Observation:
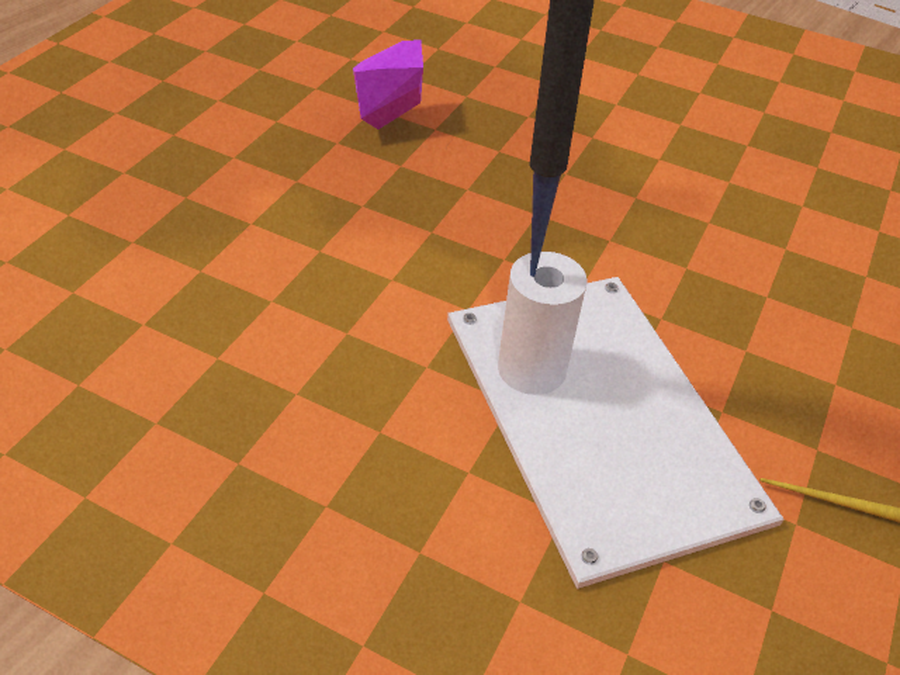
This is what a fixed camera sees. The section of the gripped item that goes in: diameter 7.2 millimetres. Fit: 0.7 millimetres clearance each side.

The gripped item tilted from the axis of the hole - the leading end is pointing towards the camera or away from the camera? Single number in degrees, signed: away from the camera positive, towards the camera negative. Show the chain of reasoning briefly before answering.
If it were straight, the gripped item would be seen about 48° from end-on
It's seen about 48° from end-on
Its tail end leans 48 - 48 = 0°
=> 0
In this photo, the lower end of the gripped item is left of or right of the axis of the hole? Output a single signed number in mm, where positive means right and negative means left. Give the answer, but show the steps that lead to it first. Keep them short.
Leading end at (532, 274), hole at (548, 277)
Gap along the axis ≈ 0.2 mm
Pushed straight in, it lands at (532, 275)
Its miss has a component of 16.2 px left
Scale that way ≈ 3.59 px/mm
Offset = 16.2 / 3.59 = 4.5 mm
=> -4.5
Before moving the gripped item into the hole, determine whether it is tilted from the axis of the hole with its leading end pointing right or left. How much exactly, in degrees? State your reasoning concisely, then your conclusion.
Leading end at (532, 274)
50 mm back along its center line: (554, 120)
If it were straight, that would be at (557, 121)
The difference has a component of 3.1 px left
At about 4.19 px/mm, that's 3.1 / 4.19 = 0.7 mm
Its tail end leans asin(0.7 / 50) = 1° that way, so its leading end points right
=> right, 1°
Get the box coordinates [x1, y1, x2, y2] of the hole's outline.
[533, 266, 564, 287]
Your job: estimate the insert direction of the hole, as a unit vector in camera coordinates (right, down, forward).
[-0.05, 0.68, 0.73]
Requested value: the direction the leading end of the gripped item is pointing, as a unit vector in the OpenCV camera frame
[-0.04, 0.69, 0.72]
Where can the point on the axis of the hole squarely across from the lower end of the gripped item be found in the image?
(548, 276)
